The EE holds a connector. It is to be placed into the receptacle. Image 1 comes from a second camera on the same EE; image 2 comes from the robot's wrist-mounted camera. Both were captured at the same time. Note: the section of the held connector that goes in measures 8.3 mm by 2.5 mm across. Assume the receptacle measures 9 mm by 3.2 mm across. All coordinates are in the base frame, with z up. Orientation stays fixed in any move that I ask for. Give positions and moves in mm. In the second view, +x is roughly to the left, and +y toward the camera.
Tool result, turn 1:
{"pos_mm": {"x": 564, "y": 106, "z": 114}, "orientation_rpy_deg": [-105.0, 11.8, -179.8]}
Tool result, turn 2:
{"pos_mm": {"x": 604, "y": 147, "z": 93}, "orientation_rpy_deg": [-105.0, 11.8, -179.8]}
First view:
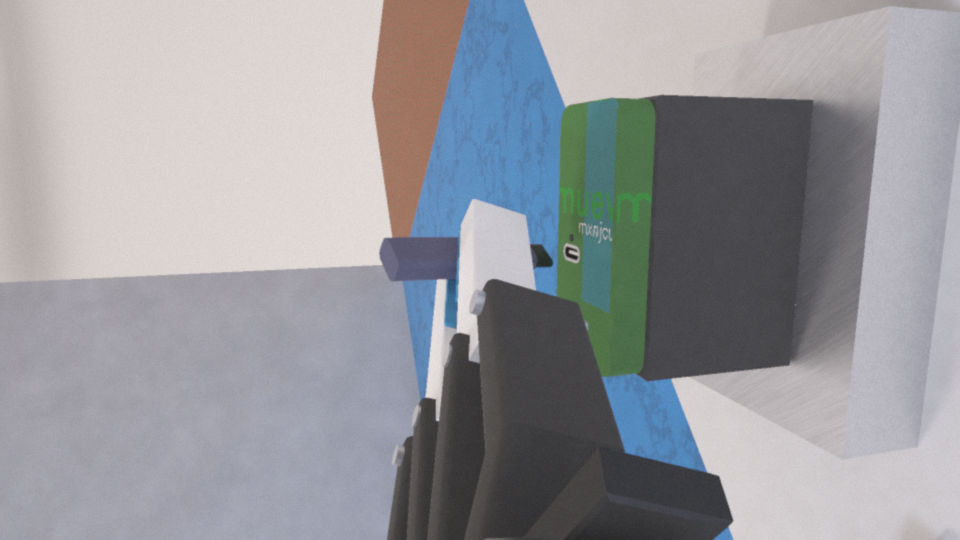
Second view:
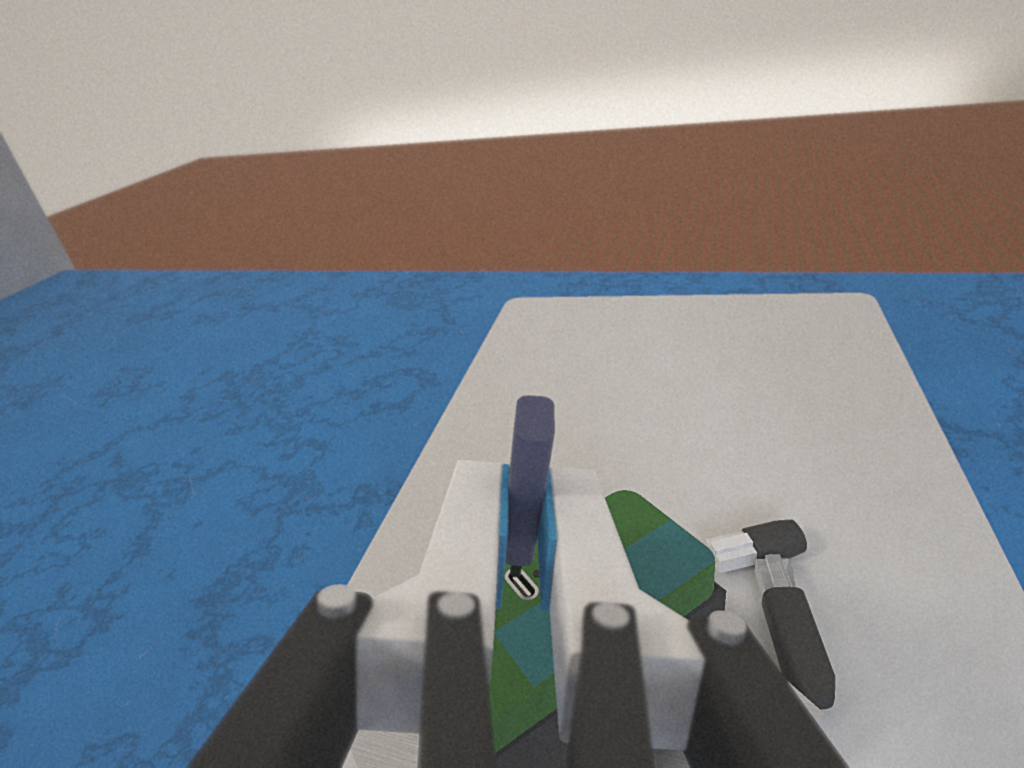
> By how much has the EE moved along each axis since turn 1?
{"x": 40, "y": 41, "z": -21}

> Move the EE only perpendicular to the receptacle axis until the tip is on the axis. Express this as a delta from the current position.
{"x": 0, "y": 0, "z": 0}
